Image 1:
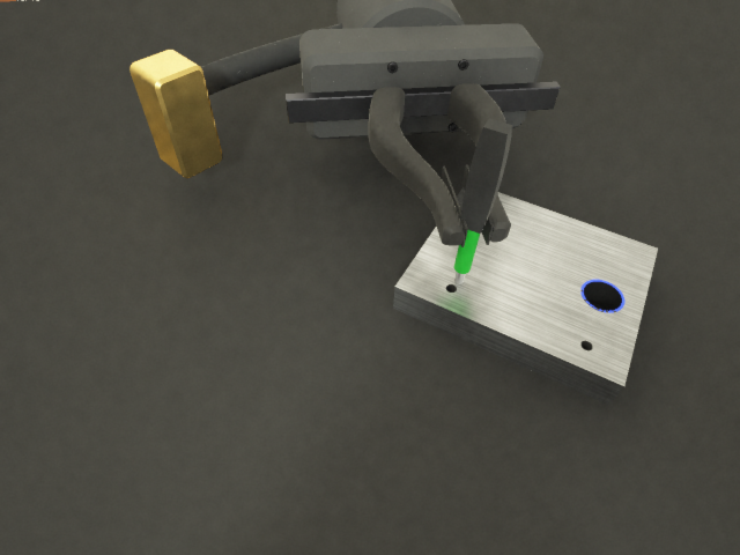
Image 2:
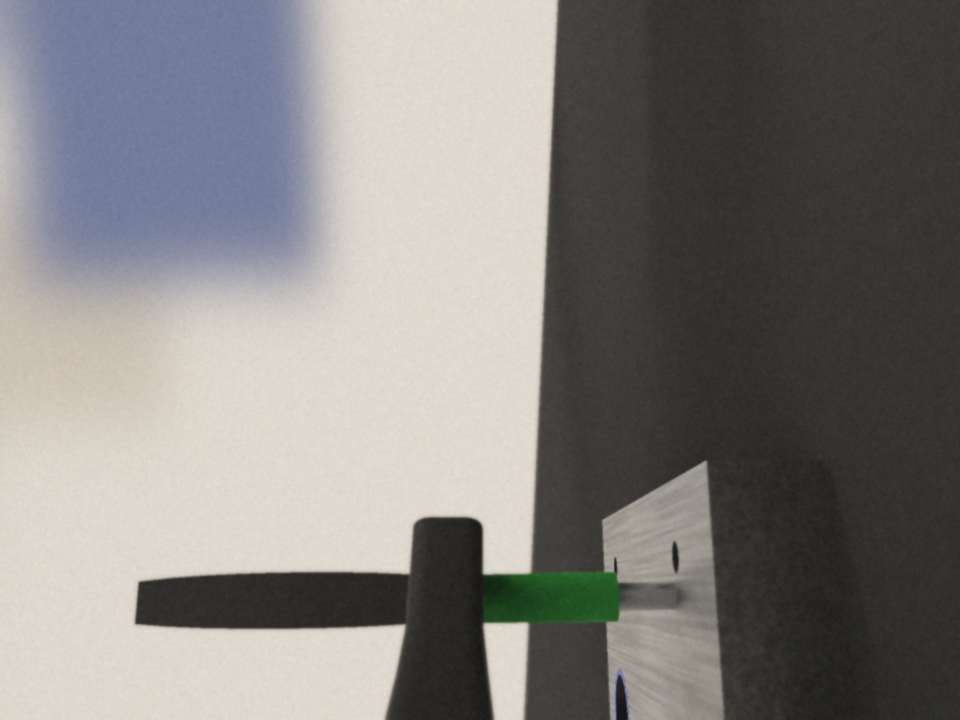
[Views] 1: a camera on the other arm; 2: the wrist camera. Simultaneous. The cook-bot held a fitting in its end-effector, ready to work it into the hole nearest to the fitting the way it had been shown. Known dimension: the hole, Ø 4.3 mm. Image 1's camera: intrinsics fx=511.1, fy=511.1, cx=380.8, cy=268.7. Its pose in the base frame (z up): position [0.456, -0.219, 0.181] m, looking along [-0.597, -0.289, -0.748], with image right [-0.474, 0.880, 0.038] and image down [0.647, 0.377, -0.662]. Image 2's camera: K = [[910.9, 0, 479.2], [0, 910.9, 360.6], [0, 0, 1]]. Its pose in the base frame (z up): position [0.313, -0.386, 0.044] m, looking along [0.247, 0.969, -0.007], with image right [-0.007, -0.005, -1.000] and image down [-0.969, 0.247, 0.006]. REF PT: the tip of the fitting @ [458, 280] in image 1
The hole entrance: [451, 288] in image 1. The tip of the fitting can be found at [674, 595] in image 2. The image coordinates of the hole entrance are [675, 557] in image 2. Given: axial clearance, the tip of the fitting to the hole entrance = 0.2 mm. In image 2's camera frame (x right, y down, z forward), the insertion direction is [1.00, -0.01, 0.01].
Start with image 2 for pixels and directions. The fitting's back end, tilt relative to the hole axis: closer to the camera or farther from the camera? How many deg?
Farther, 1 degree

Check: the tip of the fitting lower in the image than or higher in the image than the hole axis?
Lower

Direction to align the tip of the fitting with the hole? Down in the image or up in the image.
Up
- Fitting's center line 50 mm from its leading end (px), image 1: [482, 189]
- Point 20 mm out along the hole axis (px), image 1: [458, 256]
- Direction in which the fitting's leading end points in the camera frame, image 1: [-0.05, 0.66, 0.75]
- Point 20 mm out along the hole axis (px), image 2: [536, 558]
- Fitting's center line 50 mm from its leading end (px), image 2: [326, 600]
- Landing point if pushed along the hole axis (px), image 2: [675, 595]
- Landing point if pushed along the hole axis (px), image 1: [458, 281]
